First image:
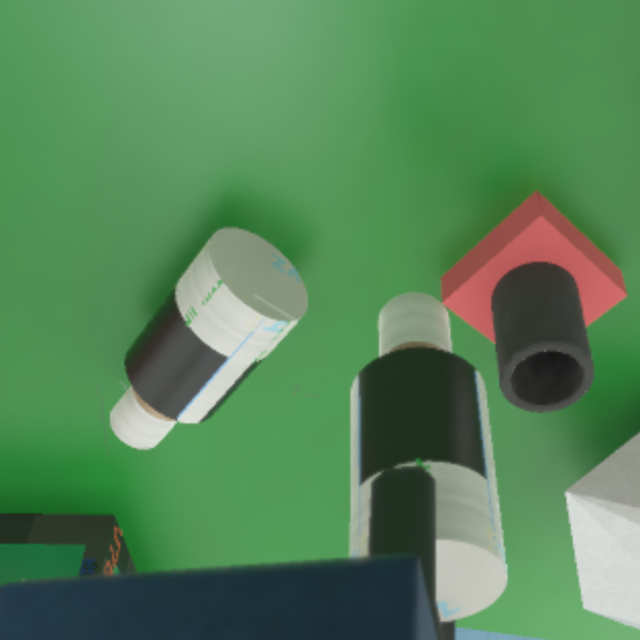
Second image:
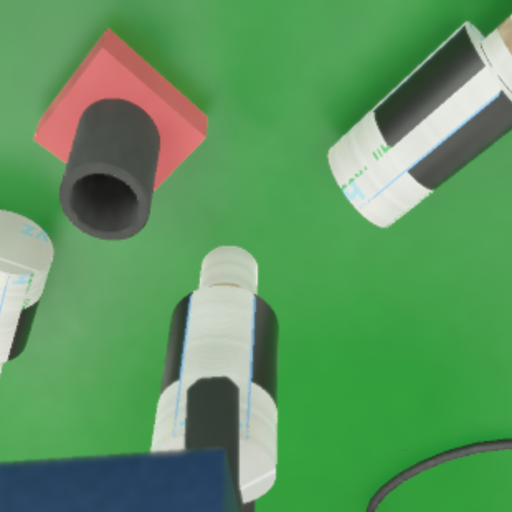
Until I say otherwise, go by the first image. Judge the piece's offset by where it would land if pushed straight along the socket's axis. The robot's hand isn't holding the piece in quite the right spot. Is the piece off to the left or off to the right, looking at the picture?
It's off to the left.

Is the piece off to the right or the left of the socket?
It's off to the left.

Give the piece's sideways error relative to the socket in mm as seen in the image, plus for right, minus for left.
-20 mm

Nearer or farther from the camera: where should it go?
farther

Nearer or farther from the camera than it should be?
nearer

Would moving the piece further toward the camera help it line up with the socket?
No

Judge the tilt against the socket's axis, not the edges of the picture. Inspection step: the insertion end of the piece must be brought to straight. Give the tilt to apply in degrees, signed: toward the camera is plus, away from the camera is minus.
-2°

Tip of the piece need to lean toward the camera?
No
